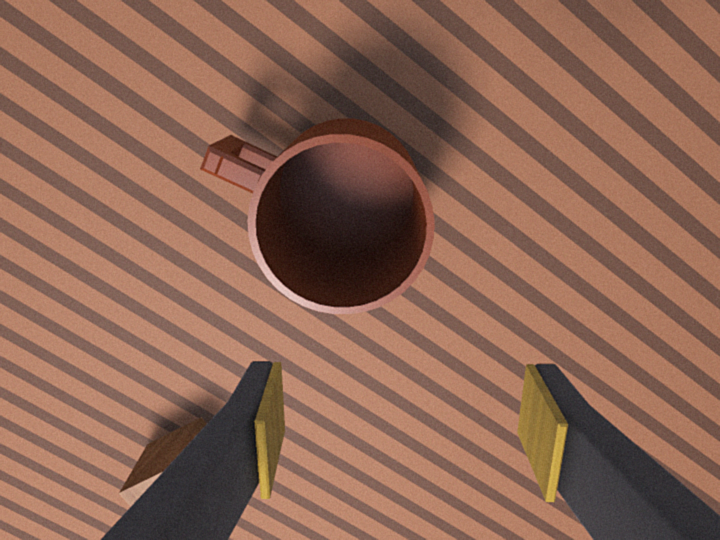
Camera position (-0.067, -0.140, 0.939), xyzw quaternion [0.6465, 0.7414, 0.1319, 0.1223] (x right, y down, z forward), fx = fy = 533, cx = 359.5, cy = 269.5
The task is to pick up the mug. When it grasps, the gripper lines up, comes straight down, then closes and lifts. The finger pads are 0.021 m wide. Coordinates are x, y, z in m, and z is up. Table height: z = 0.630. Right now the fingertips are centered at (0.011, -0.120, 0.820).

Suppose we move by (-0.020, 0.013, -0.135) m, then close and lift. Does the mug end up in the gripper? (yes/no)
yes

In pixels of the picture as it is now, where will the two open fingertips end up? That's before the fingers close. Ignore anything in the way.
(354, 204) and (482, 205)

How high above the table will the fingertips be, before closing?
0.054 m

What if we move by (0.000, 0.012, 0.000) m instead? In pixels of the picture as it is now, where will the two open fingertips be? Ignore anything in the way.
(327, 401) and (564, 404)

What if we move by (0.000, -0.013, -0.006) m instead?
(237, 377) and (466, 379)

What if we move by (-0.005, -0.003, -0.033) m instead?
(291, 323) and (488, 324)

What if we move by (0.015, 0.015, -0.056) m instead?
(342, 349) and (509, 351)

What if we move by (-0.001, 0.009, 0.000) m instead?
(320, 396) and (557, 398)

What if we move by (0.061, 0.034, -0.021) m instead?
(377, 524) and (559, 526)

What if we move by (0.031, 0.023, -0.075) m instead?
(358, 362) and (507, 364)

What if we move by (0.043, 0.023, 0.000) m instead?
(348, 530) and (561, 533)
